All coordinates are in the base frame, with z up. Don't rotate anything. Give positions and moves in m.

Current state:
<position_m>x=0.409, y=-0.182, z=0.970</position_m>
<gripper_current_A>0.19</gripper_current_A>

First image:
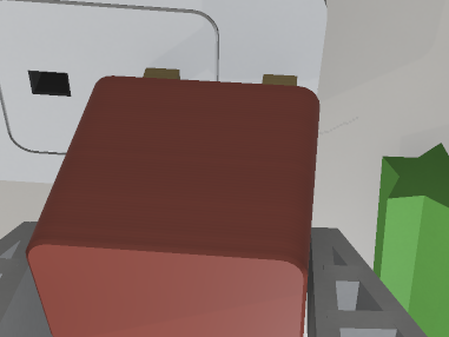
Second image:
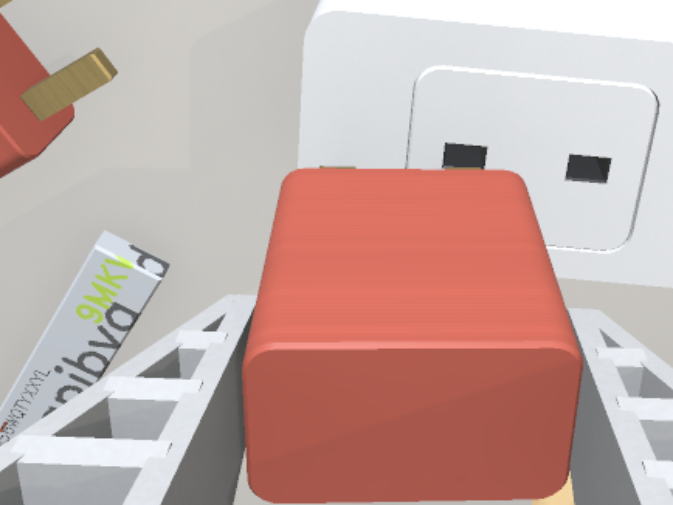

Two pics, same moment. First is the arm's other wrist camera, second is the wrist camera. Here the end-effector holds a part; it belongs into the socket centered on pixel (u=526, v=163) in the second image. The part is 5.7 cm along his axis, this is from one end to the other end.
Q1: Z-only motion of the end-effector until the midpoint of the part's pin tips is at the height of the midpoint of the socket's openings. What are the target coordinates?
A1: x=0.409, y=-0.182, z=0.969

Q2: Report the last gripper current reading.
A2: 0.19 A

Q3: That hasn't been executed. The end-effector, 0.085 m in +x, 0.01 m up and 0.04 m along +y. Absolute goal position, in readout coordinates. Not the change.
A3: x=0.494, y=-0.142, z=0.980
